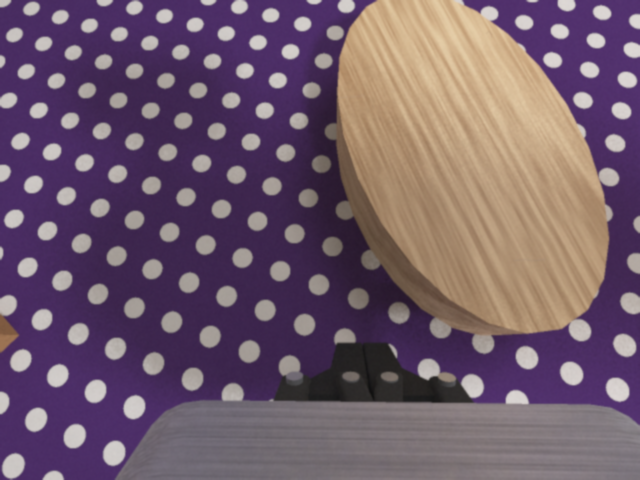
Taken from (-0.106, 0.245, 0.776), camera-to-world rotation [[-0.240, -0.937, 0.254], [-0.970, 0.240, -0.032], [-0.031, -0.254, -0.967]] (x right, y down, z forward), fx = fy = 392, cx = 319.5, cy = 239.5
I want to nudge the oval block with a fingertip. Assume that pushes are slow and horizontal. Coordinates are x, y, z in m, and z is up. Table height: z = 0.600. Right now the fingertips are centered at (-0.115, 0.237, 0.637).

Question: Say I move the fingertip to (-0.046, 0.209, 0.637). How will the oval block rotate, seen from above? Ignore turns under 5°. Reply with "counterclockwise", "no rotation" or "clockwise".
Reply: clockwise

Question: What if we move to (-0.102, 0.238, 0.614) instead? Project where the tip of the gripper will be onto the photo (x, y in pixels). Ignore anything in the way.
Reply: (347, 328)

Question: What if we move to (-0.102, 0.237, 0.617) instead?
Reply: (349, 327)

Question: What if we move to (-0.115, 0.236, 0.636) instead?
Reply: (365, 362)

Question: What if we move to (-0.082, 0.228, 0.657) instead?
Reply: (368, 252)

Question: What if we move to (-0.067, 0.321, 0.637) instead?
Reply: (102, 287)

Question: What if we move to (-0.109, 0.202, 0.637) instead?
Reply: (457, 321)

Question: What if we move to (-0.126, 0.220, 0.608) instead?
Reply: (405, 378)
